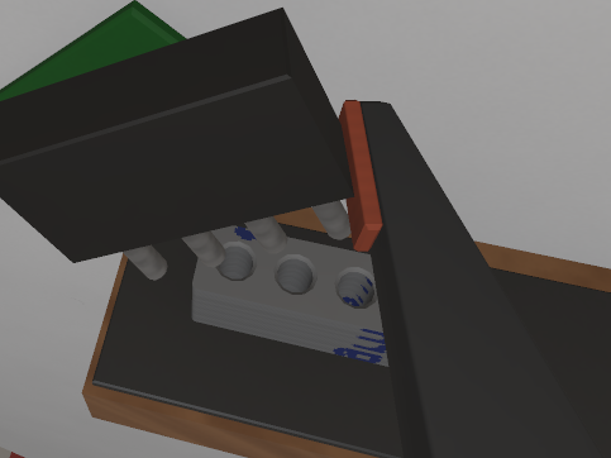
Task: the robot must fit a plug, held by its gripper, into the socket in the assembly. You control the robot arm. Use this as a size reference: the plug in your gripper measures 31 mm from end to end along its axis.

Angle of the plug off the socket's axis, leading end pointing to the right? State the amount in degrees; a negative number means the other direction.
26

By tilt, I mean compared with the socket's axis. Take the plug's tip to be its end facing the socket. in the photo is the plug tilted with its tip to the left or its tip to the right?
right

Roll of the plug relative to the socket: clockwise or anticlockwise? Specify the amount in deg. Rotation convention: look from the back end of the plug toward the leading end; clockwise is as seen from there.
anticlockwise, 14°

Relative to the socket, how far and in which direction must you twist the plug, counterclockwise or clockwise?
Twist it 14° clockwise.
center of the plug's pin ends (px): [244, 249]
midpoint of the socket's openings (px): [326, 280]
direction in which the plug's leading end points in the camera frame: [0.44, 0.62, 0.65]
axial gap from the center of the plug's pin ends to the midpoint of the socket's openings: 9 mm
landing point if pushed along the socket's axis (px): [239, 276]
